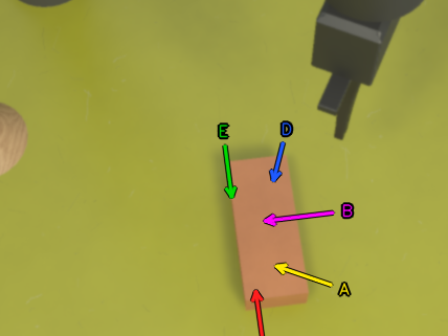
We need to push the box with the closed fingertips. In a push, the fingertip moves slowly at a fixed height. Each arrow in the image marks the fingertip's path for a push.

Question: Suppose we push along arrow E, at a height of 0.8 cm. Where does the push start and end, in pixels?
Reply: From (225, 146) to (231, 196)

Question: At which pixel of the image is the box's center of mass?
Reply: (266, 231)

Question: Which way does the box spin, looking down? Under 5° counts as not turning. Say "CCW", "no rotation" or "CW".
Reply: CCW
